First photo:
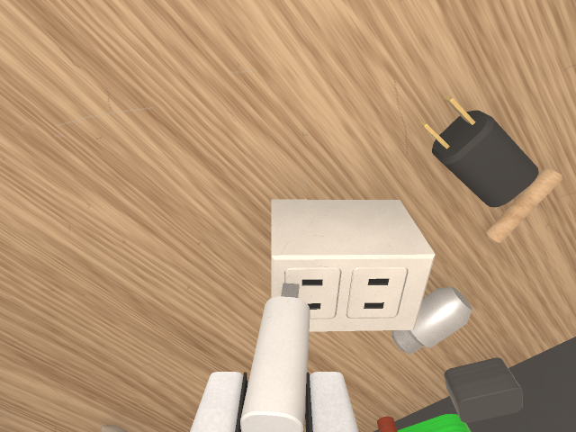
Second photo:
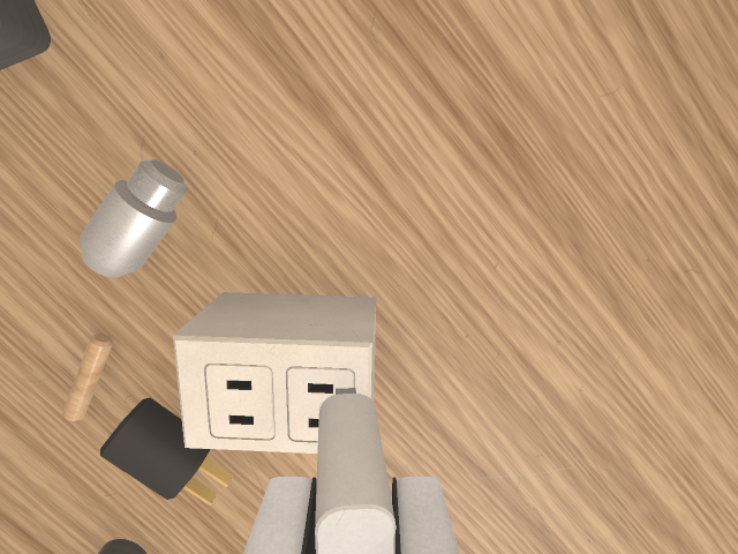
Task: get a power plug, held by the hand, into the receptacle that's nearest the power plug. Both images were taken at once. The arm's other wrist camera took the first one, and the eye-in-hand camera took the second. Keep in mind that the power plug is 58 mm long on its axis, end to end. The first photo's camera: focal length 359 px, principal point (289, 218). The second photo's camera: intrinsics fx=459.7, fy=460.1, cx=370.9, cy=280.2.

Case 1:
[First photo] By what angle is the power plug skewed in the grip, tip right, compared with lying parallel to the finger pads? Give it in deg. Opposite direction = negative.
+5
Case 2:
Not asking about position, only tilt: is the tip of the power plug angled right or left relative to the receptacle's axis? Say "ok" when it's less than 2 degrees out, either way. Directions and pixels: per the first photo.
right
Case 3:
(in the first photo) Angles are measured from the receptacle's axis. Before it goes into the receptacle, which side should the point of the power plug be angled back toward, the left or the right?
It should be angled back toward the left.
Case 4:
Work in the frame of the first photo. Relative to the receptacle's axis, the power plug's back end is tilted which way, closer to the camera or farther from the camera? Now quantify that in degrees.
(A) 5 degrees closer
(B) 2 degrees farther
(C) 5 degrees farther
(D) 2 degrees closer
D
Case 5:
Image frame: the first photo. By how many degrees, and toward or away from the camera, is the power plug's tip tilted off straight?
2 degrees, away from the camera.
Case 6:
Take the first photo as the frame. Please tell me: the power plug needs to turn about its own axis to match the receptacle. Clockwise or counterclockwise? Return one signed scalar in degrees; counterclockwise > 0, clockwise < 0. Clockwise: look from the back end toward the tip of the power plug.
-1
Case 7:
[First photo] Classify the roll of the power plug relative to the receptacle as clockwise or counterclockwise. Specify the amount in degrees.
counterclockwise, 1 degree
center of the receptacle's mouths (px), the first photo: (311, 294)
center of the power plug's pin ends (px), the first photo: (291, 296)
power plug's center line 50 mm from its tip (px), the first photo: (275, 419)
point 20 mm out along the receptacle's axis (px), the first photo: (316, 334)
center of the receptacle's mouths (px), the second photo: (320, 406)
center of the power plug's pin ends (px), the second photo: (345, 407)
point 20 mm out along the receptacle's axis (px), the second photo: (310, 444)
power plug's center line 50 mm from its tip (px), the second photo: (354, 536)
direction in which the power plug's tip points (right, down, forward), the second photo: [-0.09, -0.29, 0.95]
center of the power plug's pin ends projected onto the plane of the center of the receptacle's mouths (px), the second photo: (346, 406)
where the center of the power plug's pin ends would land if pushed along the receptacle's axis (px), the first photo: (291, 295)
